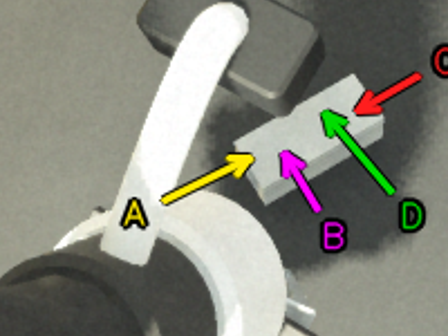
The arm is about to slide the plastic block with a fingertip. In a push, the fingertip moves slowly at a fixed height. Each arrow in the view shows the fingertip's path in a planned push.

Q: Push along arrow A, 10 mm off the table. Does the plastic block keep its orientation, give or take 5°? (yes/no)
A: yes
